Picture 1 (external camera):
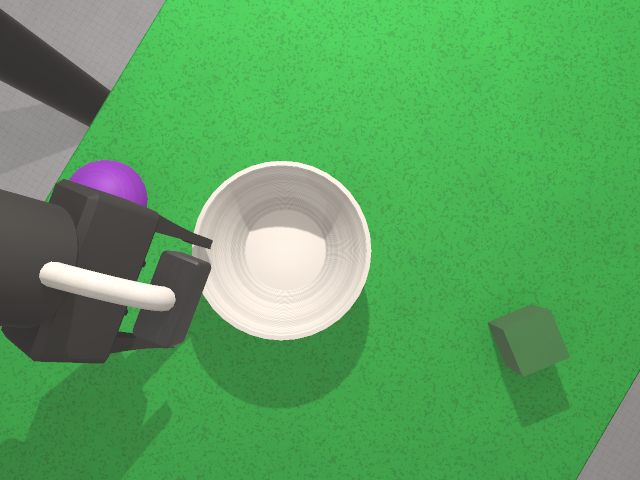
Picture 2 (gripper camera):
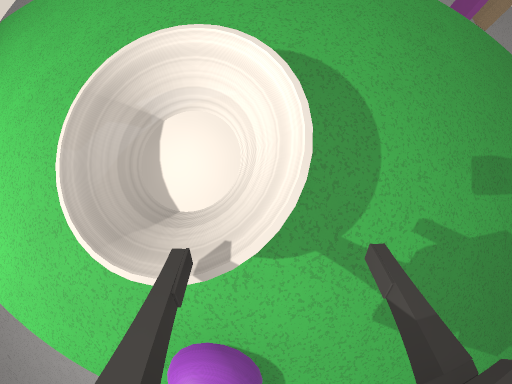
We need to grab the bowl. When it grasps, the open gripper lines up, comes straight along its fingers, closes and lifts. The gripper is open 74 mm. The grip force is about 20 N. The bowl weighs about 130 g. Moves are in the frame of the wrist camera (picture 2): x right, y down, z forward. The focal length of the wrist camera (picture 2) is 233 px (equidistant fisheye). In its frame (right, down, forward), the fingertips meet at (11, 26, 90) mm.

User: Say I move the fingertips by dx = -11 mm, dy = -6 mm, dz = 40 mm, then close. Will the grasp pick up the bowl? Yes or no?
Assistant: No

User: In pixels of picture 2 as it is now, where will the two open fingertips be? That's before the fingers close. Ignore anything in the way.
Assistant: (191, 226) and (319, 225)
